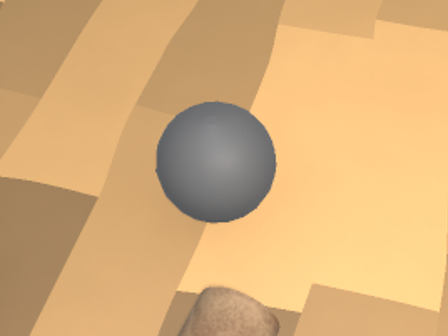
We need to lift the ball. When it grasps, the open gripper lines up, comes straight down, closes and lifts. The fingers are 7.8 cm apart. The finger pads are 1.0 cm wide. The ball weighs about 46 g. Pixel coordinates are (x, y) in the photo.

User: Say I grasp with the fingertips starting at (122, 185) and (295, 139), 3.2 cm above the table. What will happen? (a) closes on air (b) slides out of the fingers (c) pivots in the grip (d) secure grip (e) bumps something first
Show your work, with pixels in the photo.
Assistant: Way in: clear.
The fingers overlap it by 2.1 cm from their tips.
Width at the pads: 5.0 cm
Once gripped, the pads press on it about 10° from head-on.
Weight: about 46 g
Center of mass: (216, 163), 0.3 cm horizontally from the middle of where it's gripped
The pads can hold that.
Answer: d
